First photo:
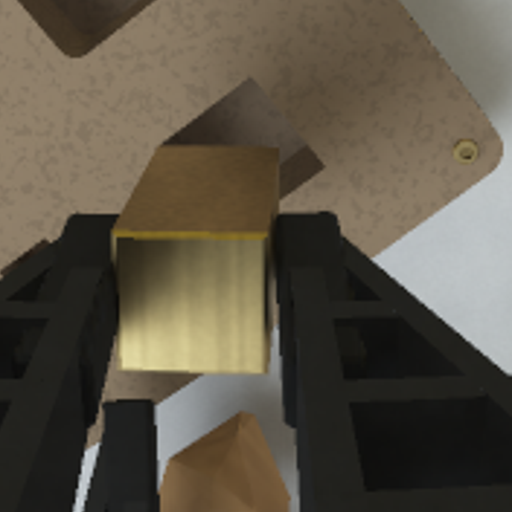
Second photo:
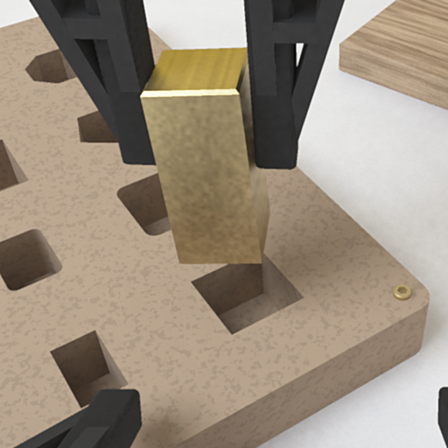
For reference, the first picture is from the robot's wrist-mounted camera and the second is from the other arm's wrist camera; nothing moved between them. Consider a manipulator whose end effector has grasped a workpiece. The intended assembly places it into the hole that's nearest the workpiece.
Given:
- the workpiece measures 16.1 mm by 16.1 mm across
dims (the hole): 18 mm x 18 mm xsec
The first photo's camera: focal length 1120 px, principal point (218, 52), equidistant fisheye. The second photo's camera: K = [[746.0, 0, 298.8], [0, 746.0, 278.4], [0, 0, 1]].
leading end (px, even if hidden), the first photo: (219, 203)
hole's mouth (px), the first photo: (240, 158)
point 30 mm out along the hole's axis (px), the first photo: (240, 238)
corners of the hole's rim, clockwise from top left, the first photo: (155, 148), (251, 75), (326, 167), (231, 236)
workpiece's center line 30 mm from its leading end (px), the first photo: (197, 282)
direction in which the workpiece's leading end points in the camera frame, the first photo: [0.08, -0.16, 0.98]
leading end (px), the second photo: (226, 239)
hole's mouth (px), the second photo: (246, 289)
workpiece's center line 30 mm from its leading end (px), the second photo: (203, 106)
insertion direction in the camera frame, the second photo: [0.02, 0.68, 0.73]
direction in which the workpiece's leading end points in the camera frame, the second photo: [0.07, 0.74, 0.67]
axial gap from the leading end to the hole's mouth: 16 mm
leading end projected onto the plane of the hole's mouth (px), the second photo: (233, 292)
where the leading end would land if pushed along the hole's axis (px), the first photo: (221, 163)
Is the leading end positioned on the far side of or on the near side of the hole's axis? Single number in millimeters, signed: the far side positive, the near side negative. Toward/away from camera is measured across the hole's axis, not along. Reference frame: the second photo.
0
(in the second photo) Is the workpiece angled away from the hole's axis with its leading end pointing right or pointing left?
right
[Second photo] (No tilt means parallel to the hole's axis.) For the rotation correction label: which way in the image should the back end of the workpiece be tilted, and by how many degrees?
Right, 2.3°
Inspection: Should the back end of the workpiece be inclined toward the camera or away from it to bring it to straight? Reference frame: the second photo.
The back end should be inclined 5.2° toward the camera.
